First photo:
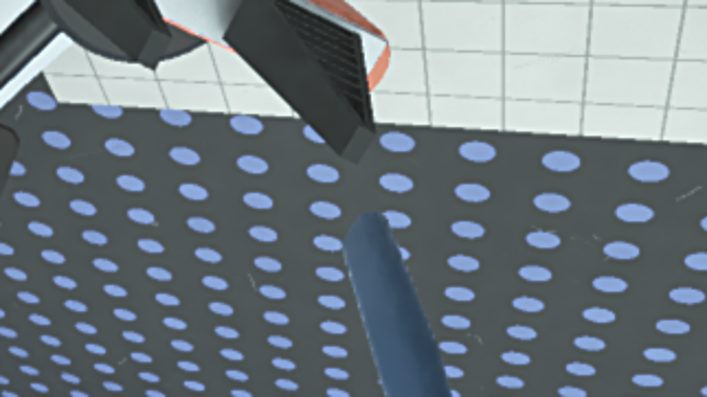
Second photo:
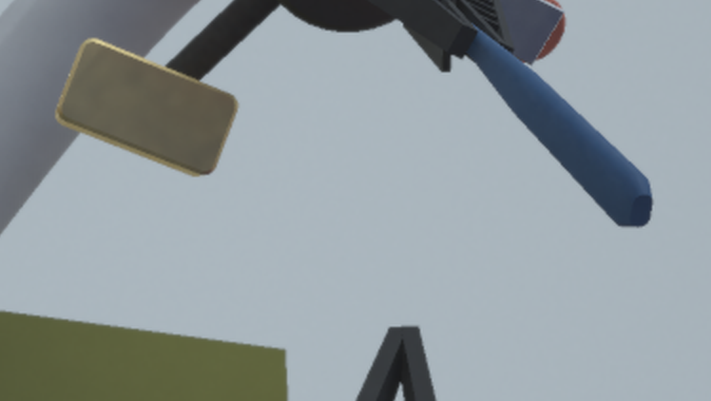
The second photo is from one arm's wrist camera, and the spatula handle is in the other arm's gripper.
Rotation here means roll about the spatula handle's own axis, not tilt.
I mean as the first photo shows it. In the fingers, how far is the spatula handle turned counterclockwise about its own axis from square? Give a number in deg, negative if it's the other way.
-29

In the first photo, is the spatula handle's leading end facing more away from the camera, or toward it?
away
